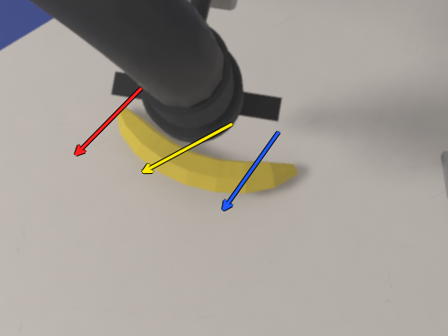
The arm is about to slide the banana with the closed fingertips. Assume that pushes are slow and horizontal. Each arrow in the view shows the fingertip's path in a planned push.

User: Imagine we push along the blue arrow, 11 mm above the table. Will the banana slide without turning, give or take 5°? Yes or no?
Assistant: No

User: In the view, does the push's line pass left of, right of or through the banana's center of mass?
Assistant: Right of it

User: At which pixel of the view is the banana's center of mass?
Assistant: [195, 161]

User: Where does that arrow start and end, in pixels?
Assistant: From [278, 132] to [223, 209]
